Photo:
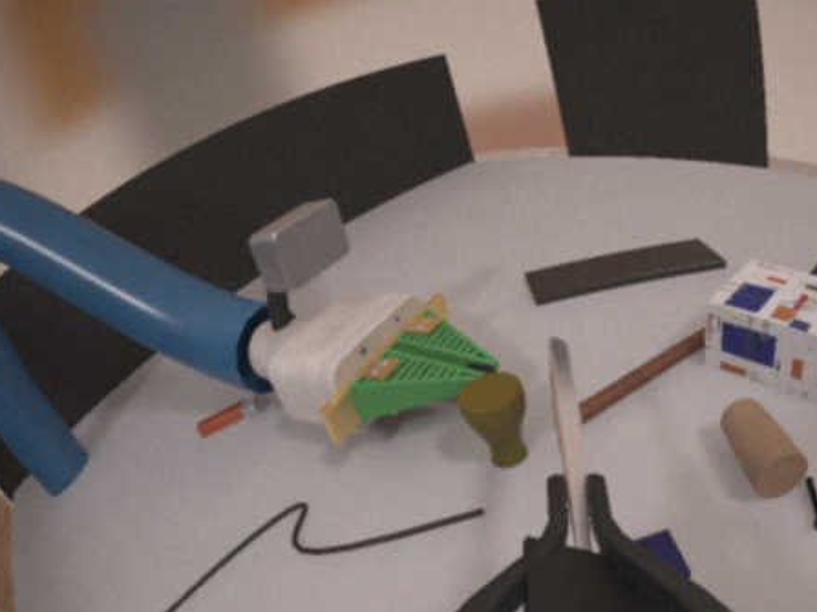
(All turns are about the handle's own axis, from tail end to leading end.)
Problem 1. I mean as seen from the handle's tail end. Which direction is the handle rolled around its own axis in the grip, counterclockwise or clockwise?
clockwise
